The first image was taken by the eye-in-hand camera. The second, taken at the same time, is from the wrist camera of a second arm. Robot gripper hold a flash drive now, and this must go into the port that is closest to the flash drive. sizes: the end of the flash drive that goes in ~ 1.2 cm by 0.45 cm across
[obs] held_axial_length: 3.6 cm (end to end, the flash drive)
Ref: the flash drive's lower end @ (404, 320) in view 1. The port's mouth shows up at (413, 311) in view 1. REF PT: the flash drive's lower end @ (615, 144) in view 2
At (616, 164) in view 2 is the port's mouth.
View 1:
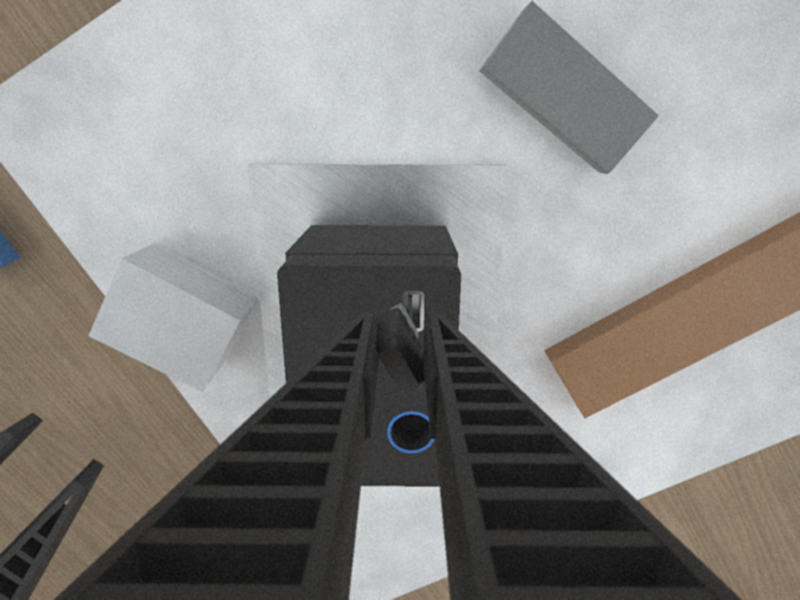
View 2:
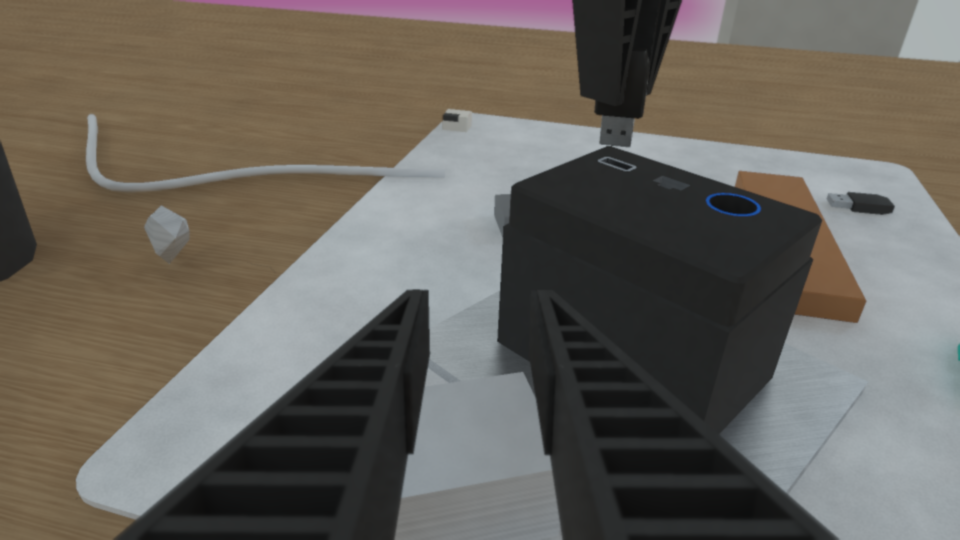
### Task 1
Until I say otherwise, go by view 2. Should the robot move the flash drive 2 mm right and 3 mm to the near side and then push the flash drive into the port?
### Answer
No. That move goes the wrong way. Turn the flash drive 29 degrees clockwise, as seen from its rear end. Shift the flash drive 2 mm right and 3 mm to the far side. Then guide it straight in.
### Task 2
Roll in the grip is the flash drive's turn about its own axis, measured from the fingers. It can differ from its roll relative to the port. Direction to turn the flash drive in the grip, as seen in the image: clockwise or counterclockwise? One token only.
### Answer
clockwise
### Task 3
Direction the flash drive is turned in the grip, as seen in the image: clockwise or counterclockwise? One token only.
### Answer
counterclockwise
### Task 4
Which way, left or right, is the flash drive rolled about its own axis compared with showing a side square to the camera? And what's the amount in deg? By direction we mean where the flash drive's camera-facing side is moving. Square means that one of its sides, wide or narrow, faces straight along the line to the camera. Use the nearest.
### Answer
4 degrees left
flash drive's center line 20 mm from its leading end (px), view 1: (401, 345)
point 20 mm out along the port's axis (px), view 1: (414, 334)
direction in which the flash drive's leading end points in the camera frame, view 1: [0.05, -0.33, 0.94]
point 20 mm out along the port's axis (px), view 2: (624, 114)
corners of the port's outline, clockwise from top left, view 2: (600, 161), (607, 157), (634, 167), (626, 170)
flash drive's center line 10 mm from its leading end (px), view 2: (618, 119)
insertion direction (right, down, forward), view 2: [-0.03, 0.85, 0.53]
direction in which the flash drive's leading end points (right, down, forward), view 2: [0.00, 0.84, 0.55]
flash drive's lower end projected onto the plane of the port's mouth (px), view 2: (612, 166)
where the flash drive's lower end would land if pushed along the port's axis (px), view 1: (404, 311)
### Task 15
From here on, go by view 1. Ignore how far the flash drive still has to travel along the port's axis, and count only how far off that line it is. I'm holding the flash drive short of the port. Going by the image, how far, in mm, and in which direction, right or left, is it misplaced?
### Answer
3 mm, left
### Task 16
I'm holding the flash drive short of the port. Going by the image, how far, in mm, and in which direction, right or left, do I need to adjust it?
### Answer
3 mm, right
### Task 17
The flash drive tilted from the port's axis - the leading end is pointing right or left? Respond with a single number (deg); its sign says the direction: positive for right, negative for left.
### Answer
2
